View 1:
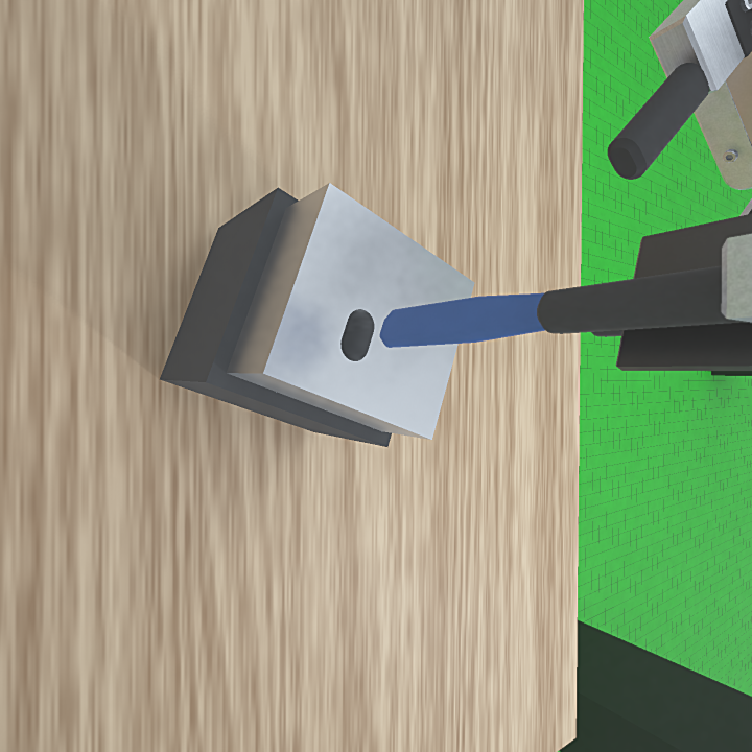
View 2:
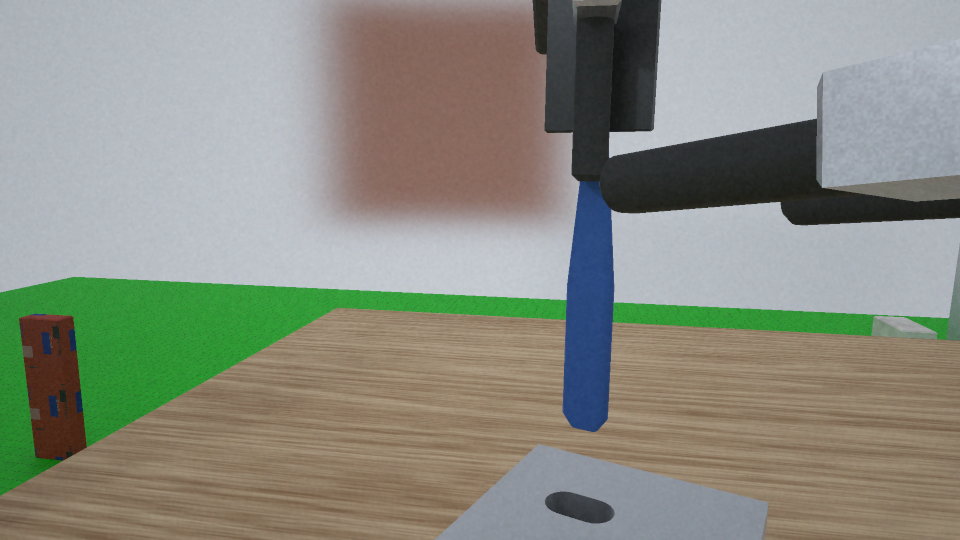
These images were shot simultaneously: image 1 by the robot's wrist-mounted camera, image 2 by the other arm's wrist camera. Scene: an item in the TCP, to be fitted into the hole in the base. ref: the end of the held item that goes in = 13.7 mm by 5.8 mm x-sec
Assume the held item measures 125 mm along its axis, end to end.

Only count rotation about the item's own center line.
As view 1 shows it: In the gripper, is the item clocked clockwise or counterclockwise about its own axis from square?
Clockwise
